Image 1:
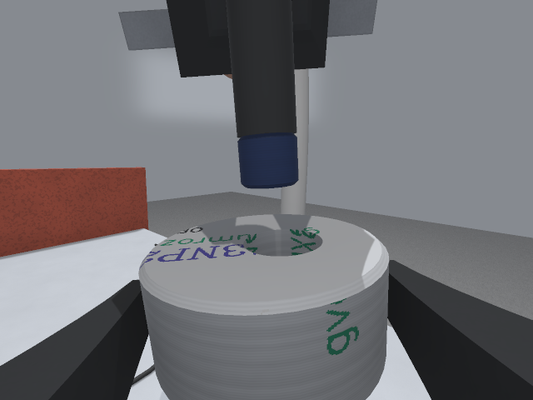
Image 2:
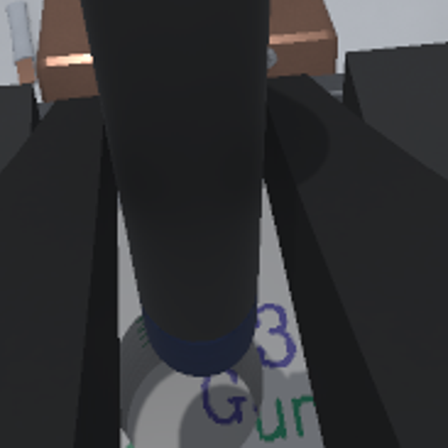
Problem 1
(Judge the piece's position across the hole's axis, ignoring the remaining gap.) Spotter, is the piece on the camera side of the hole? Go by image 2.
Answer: No
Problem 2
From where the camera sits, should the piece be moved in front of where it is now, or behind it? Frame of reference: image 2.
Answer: in front
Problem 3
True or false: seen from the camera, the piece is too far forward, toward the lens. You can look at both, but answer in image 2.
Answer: False
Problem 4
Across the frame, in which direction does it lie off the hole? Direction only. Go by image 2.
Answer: right
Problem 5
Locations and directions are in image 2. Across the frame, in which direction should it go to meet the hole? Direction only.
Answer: left
